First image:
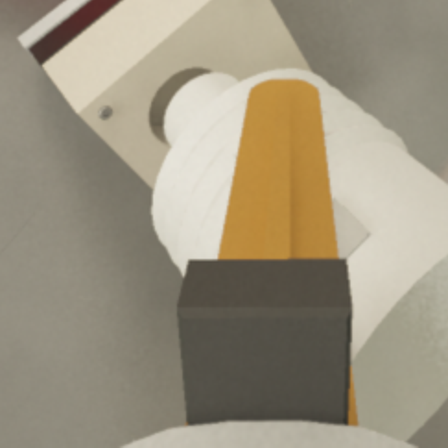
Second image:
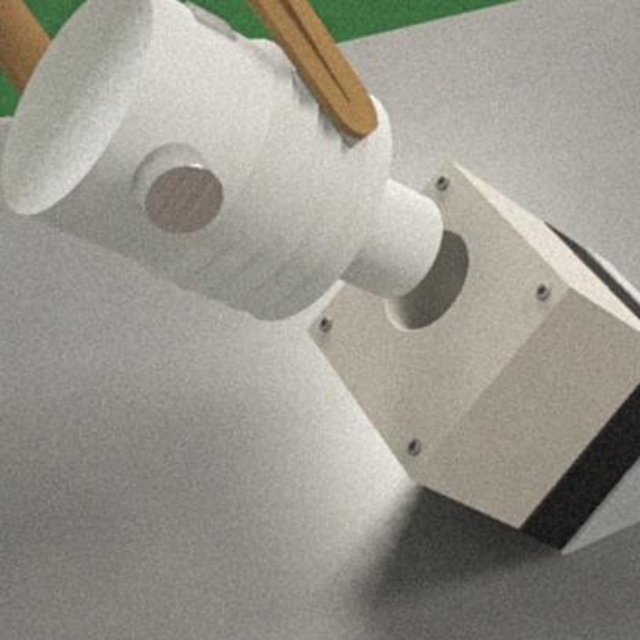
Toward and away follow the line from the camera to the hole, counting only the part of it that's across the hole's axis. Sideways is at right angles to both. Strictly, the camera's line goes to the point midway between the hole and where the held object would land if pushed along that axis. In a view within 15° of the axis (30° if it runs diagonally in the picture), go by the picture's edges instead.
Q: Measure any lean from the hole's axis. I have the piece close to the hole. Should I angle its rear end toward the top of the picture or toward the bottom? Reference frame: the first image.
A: Top
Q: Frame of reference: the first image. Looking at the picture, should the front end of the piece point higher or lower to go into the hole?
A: lower
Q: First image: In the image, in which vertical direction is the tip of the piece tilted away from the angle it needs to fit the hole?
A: Up
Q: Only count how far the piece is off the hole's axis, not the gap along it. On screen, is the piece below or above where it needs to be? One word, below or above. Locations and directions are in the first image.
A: above
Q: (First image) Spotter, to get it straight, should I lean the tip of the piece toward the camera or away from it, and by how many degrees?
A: Away from the camera, 6°
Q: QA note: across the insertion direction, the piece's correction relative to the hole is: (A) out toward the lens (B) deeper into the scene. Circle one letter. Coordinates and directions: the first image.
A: B
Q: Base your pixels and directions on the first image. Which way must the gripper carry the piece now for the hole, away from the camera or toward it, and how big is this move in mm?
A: Away from the camera, 4.2 mm.
